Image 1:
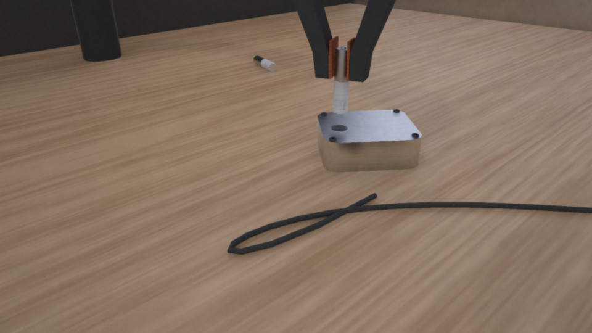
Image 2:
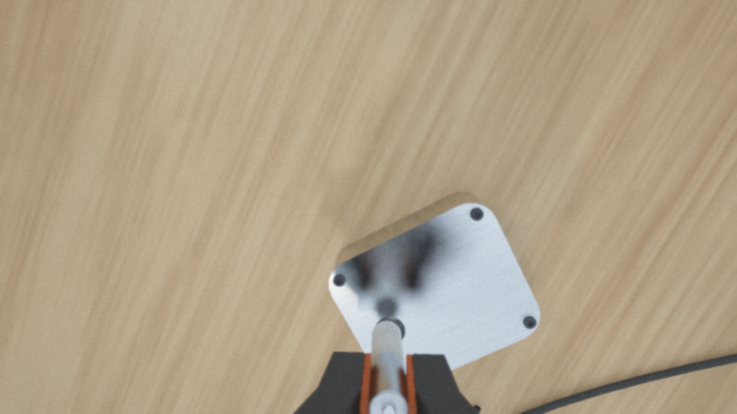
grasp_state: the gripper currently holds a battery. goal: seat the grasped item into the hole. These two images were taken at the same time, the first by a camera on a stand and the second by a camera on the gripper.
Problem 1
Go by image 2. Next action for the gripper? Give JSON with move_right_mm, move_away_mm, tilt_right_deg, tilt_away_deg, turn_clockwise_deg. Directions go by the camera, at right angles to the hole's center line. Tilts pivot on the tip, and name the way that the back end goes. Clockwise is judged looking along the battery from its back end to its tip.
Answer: {"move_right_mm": 1.3, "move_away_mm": 4.3, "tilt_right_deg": -1, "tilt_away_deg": 3, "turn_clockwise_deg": 0}
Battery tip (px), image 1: x=339, y=112
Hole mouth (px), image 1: x=339, y=128
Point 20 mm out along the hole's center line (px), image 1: x=339, y=101
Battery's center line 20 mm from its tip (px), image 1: x=341, y=84
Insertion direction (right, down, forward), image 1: [0.02, 0.89, 0.46]
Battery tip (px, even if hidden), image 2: x=386, y=334
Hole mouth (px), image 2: x=389, y=331
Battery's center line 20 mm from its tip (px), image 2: x=387, y=362
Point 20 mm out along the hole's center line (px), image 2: x=390, y=359
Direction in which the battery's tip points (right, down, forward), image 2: [0.02, -0.17, 0.98]
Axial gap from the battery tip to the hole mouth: 10 mm
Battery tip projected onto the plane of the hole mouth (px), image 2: x=386, y=320
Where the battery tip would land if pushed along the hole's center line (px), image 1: x=339, y=125

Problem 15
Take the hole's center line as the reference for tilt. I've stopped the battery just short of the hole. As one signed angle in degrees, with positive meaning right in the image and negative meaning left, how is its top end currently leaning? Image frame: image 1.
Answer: 2°

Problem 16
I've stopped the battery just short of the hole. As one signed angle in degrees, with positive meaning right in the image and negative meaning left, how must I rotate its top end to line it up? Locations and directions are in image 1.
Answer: -2°
